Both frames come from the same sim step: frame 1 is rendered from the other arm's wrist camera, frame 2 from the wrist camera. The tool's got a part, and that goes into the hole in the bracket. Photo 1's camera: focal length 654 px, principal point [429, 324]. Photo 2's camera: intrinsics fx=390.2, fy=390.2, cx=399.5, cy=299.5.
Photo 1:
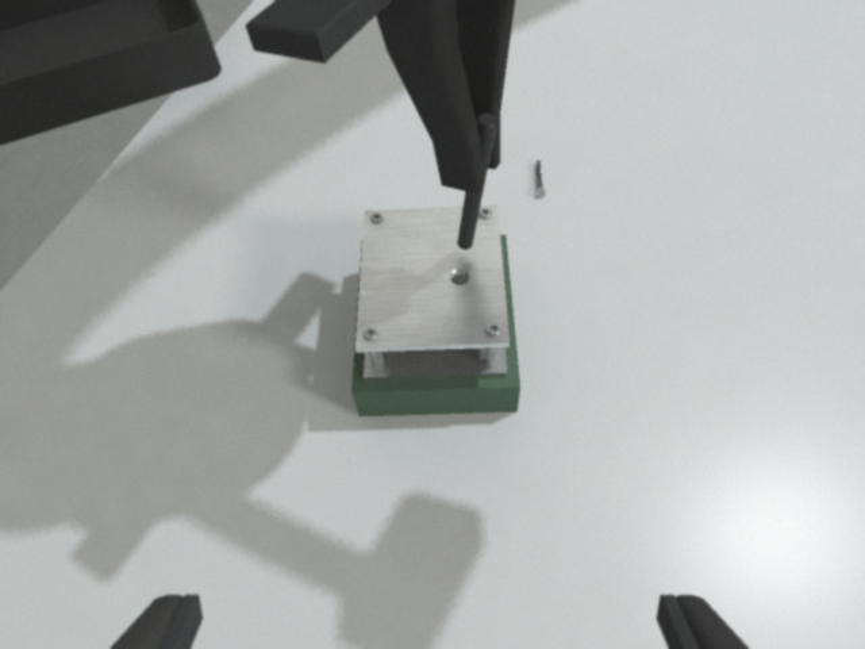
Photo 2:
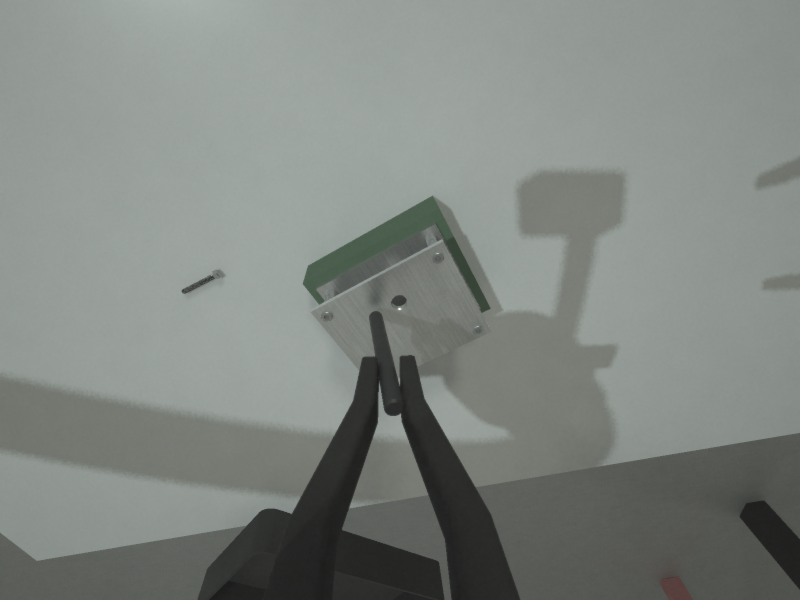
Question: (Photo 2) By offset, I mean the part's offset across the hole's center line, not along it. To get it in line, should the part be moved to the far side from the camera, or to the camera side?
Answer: To the camera side, 3 mm.
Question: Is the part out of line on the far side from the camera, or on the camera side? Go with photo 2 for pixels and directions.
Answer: On the far side from the camera, 3 mm.
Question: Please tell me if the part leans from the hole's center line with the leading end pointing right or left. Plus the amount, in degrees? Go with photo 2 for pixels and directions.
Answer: 4° left
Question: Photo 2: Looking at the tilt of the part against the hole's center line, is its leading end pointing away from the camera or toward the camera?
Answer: away
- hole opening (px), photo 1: [459, 277]
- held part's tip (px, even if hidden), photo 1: [464, 244]
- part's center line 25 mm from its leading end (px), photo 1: [471, 205]
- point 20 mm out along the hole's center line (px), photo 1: [458, 243]
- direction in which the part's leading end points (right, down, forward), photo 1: [-0.05, 0.44, 0.90]
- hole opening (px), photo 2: [399, 302]
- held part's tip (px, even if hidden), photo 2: [375, 316]
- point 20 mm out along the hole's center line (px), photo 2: [402, 326]
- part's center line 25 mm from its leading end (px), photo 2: [380, 342]
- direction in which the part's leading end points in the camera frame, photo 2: [-0.14, -0.37, 0.92]
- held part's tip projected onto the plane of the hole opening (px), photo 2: [375, 309]
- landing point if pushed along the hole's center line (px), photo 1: [464, 254]
